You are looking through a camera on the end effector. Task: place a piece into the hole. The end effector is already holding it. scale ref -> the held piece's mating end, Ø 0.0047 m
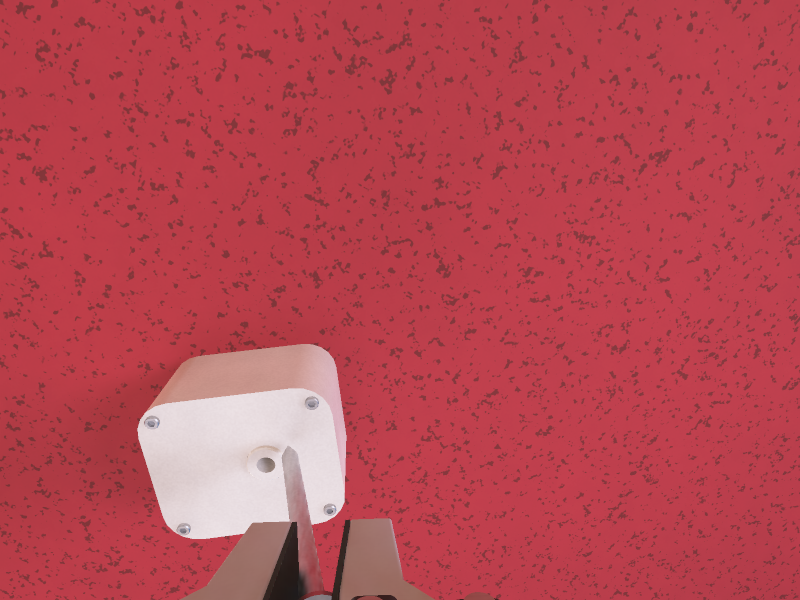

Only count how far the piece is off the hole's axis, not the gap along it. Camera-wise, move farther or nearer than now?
Farther
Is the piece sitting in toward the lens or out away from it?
in
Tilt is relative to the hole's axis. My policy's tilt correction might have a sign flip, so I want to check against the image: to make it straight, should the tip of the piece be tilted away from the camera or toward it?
The tip should be tilted toward the camera.
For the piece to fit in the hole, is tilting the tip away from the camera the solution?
No
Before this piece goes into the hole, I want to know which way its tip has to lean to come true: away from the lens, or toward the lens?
Toward the lens
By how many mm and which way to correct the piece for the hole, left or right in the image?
5.3 mm left
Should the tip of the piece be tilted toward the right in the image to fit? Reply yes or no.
yes
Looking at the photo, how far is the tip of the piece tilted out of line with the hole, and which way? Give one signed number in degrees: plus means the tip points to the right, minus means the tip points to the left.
-9°
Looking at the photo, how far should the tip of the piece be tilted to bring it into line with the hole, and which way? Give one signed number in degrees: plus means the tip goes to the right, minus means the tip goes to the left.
9°
